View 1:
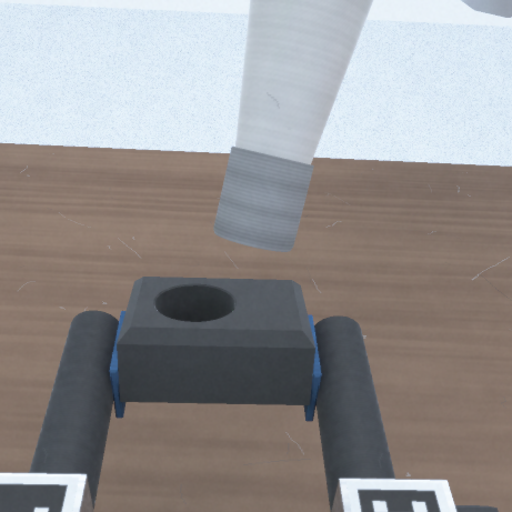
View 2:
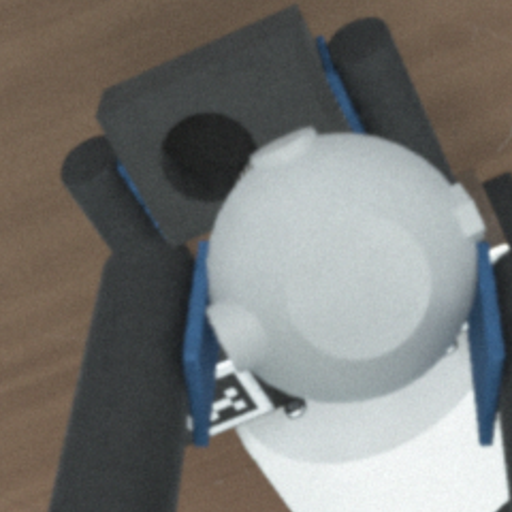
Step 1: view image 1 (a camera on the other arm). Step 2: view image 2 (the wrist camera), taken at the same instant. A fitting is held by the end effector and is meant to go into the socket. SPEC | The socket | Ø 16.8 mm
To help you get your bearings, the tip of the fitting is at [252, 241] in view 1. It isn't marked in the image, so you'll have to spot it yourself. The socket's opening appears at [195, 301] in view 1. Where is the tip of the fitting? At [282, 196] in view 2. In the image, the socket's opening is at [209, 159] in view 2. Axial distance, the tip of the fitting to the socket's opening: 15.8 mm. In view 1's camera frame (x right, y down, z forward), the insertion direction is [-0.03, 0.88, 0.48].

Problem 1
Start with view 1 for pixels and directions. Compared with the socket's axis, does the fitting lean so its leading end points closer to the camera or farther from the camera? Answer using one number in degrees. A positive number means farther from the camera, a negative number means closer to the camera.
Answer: -14
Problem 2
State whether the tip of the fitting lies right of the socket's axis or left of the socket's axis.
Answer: right
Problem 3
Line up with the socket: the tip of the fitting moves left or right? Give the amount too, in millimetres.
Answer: left, 11 mm
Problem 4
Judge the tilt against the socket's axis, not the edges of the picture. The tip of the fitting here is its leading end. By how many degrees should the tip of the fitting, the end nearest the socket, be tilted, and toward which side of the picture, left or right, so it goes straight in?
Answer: 11° to the right
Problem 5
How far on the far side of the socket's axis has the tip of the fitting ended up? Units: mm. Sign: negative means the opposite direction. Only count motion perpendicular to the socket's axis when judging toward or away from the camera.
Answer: -5
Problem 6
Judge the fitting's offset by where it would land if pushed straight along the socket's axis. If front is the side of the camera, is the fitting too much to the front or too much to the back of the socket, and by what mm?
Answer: Too much to the front, 5 mm.
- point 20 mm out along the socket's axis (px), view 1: [195, 210]
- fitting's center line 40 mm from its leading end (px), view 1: [305, 18]
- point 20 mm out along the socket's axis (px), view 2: [206, 208]
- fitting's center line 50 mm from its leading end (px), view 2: [327, 250]
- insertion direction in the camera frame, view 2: [-0.09, -0.44, 0.89]
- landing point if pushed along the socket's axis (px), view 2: [280, 158]
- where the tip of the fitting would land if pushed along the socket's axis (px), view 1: [248, 314]
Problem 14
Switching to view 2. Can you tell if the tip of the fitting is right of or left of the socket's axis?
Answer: right
